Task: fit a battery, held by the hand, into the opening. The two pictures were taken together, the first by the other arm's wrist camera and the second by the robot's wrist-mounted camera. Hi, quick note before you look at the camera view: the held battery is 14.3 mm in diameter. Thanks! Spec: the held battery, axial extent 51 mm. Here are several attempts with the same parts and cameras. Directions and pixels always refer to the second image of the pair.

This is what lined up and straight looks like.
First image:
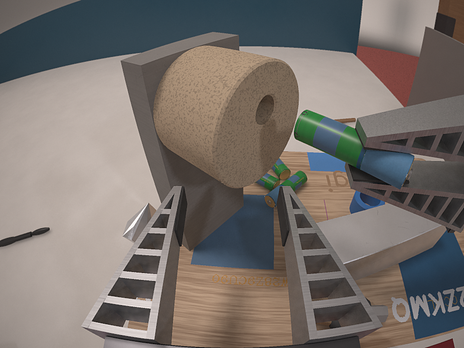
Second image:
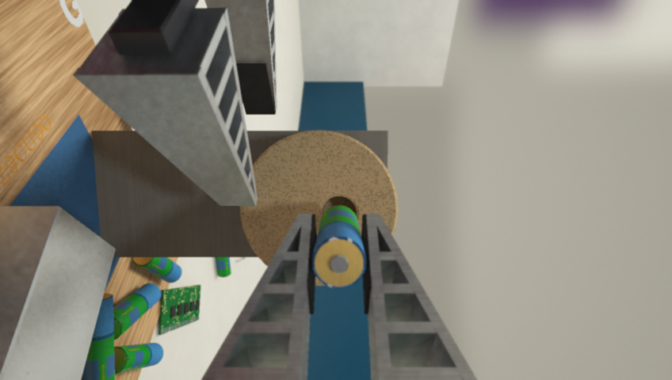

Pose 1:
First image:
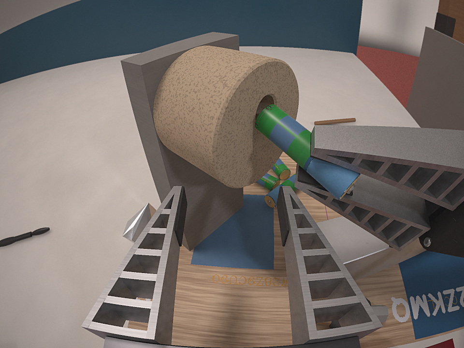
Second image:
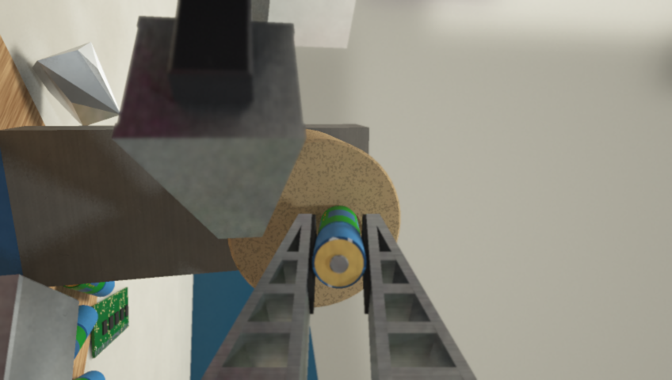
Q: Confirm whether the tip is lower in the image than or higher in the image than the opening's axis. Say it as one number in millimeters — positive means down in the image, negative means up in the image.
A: -3
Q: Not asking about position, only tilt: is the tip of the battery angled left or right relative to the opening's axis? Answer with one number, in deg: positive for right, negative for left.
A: 14
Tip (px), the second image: (339, 223)
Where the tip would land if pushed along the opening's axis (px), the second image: (337, 222)
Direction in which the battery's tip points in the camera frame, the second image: [0.00, -0.14, 0.99]

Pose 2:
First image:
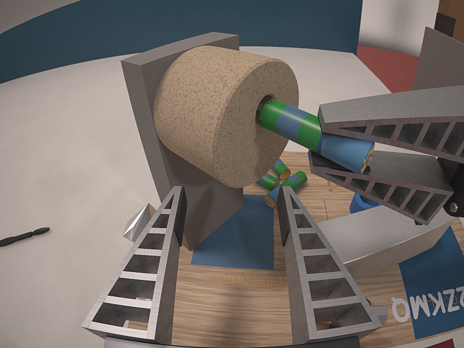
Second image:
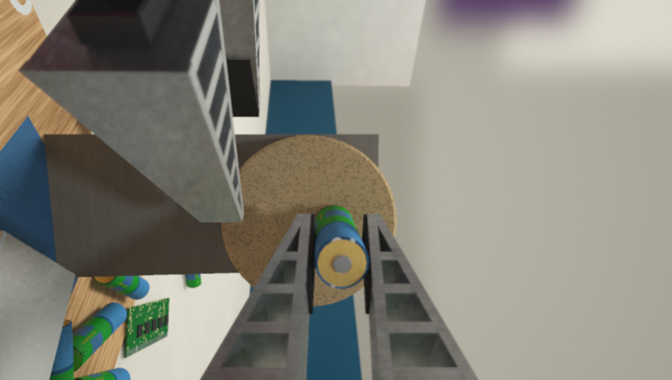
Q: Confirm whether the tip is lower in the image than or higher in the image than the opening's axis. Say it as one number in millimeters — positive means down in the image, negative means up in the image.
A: -2
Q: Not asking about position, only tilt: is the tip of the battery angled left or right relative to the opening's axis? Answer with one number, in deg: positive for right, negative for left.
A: 2
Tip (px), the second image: (334, 223)
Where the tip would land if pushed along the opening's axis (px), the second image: (333, 222)
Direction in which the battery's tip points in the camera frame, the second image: [-0.05, -0.14, 0.99]

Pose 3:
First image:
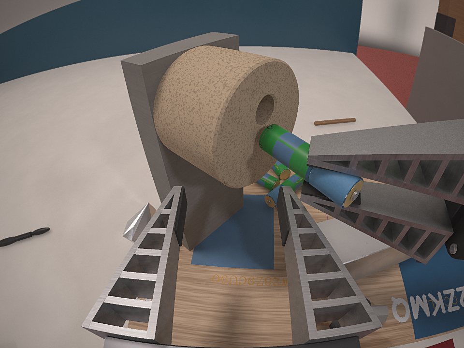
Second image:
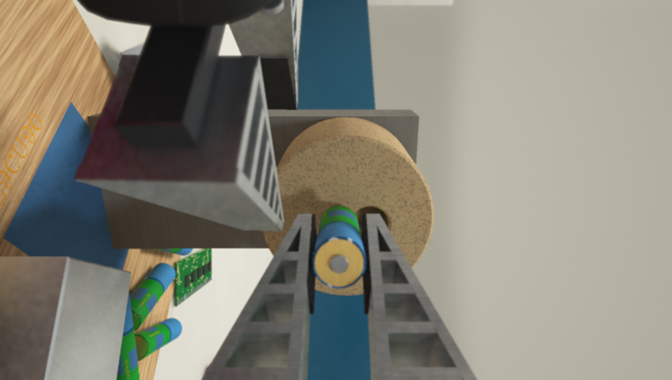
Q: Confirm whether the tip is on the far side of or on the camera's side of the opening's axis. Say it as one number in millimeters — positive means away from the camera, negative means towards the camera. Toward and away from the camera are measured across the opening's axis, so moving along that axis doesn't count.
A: -4
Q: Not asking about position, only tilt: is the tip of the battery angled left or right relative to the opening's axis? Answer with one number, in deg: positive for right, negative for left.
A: -1
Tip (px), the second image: (339, 223)
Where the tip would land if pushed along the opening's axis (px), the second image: (339, 219)
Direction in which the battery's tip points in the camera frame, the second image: [0.00, -0.14, 0.99]
